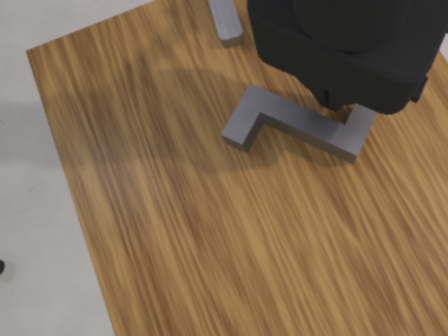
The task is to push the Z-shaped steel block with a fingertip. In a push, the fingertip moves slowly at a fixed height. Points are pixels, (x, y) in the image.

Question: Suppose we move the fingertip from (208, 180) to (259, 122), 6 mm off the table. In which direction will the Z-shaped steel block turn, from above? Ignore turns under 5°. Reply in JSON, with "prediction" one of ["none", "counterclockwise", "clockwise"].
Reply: {"prediction": "clockwise"}
